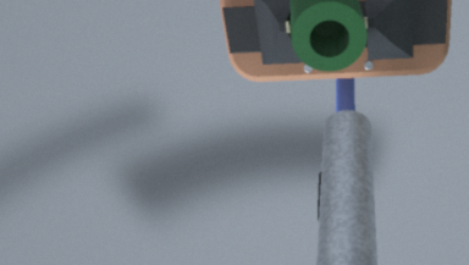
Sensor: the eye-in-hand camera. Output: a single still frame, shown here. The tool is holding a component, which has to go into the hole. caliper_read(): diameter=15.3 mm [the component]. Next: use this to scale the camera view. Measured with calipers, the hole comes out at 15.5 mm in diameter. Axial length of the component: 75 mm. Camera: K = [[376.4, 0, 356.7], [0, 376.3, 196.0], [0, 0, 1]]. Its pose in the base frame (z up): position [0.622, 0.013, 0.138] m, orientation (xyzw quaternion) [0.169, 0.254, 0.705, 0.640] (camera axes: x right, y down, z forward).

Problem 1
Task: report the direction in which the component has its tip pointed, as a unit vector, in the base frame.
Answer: [0.99, 0.11, 0.00]
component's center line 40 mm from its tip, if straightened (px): (364, 235)
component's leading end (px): (347, 128)
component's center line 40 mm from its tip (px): (347, 237)
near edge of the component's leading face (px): (345, 110)

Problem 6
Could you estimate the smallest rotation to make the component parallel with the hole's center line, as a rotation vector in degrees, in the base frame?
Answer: [0, -1, -7]

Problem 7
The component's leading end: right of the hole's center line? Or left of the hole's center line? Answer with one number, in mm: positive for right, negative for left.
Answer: 1.6

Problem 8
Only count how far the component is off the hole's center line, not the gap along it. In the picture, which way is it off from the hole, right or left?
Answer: right
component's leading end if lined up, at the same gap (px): (341, 120)
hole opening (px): (329, 39)

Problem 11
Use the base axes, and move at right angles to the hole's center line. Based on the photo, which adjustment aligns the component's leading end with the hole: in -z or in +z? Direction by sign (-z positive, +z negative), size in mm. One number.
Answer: 3.2

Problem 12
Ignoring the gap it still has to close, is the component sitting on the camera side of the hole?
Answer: No

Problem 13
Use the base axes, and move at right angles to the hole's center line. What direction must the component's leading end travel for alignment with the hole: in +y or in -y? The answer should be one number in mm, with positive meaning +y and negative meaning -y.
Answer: -2.2
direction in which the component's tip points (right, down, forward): [-0.01, -0.82, 0.58]
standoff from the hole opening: 45.3 mm
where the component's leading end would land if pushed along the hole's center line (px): (335, 47)
